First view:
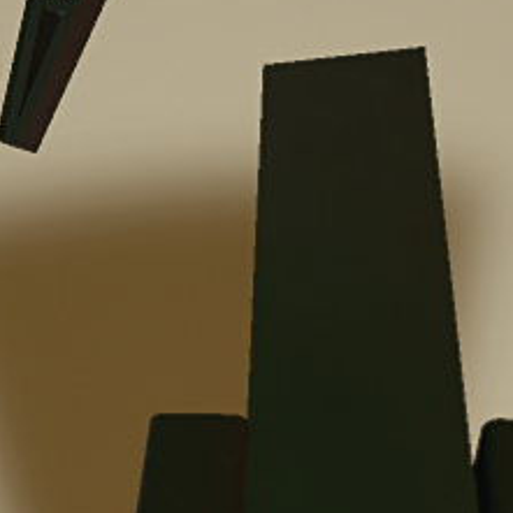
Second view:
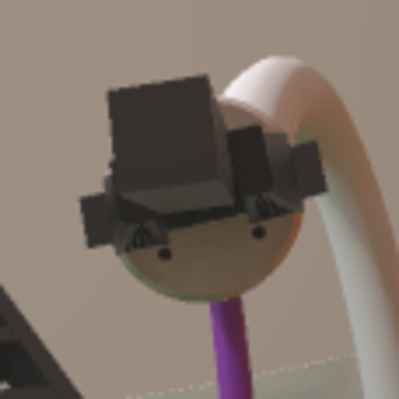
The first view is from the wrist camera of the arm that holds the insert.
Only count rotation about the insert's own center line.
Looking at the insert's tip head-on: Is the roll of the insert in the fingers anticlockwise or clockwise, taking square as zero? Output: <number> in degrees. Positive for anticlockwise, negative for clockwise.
-6
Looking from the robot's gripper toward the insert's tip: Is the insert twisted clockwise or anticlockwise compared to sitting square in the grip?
anticlockwise
